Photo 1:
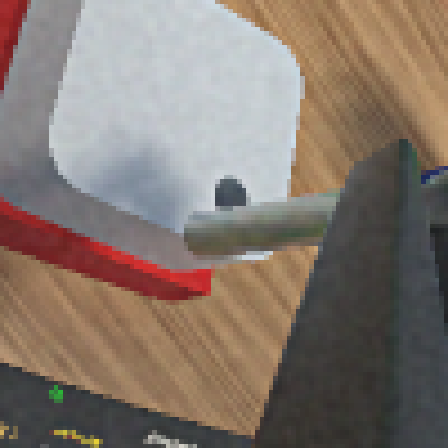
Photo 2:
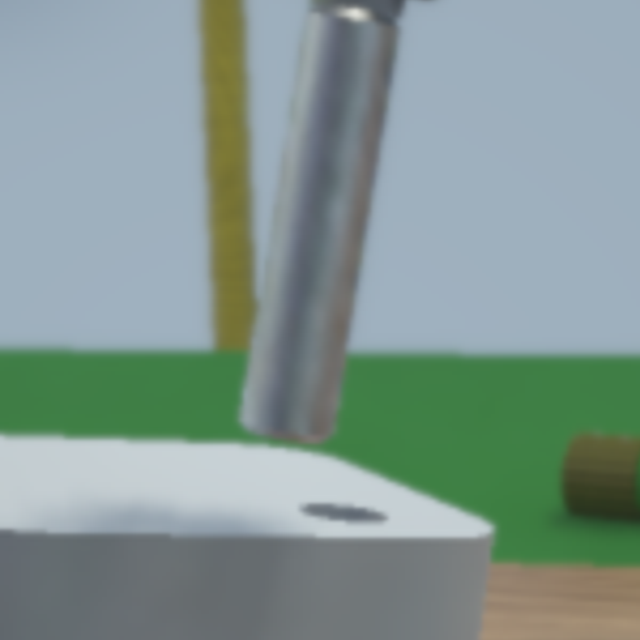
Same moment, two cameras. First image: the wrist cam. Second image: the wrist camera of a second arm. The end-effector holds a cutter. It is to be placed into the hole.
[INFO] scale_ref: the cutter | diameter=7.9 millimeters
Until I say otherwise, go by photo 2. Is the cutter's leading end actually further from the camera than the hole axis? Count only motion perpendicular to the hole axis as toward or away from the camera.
no

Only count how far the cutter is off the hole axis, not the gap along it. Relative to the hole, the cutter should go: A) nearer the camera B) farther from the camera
B

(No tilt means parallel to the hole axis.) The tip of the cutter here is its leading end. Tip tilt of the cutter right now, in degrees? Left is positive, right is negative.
+3°

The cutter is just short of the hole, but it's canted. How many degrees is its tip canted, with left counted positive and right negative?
+3°
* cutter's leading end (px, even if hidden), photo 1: (198, 235)
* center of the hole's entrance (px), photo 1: (231, 198)
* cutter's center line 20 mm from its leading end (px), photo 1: (285, 224)
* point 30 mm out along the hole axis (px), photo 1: (350, 171)
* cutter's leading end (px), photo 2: (285, 435)
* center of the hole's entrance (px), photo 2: (343, 513)
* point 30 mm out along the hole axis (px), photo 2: (380, 182)
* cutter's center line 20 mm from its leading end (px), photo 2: (324, 193)
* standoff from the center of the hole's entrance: 9.0 mm
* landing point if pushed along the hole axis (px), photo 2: (274, 541)
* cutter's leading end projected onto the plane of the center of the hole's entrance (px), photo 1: (165, 241)

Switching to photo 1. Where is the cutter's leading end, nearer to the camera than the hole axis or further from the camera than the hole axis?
nearer

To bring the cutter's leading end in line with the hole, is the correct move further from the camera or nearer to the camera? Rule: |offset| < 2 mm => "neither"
further

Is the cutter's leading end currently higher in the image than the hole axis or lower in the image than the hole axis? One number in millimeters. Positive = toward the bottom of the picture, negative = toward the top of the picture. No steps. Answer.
5.3

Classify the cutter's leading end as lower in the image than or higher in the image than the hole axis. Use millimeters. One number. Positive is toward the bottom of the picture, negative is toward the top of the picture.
5.3
